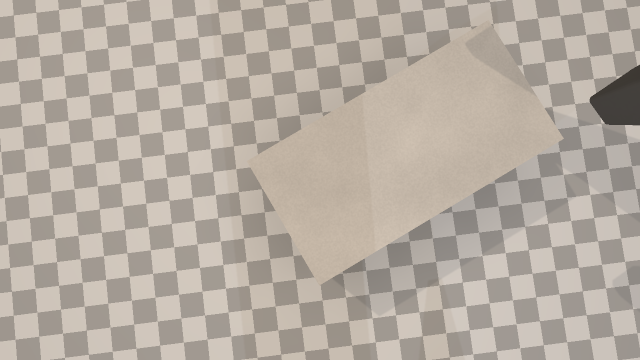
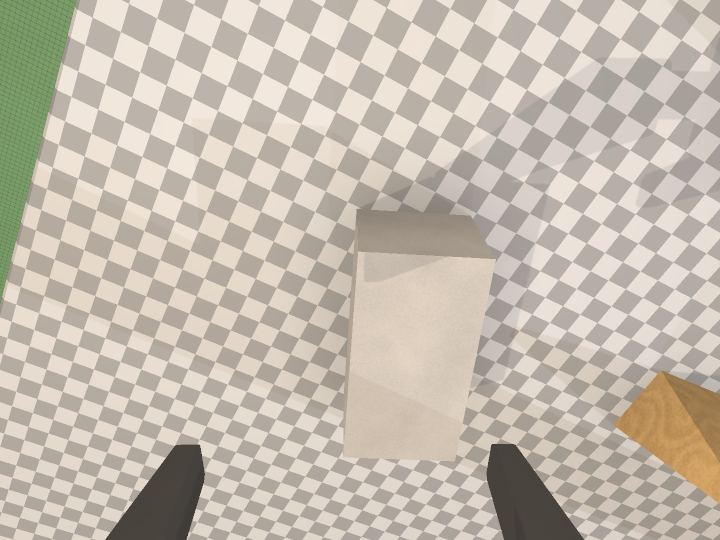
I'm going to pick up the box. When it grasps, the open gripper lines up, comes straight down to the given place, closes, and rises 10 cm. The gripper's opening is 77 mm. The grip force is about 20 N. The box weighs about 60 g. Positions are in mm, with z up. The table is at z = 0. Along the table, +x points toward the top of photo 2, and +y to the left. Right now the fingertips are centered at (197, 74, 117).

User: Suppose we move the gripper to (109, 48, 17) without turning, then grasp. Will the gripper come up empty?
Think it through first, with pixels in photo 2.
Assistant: Open fingertips: (325, 434) and (475, 434)
Their height above the table: 17 mm
Way in: clear.
Between the pads: nothing. They close 4 mm to the side of it.
Answer: Yes.

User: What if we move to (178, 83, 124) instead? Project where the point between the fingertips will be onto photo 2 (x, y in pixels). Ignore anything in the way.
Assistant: (314, 527)

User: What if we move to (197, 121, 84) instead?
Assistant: (203, 382)
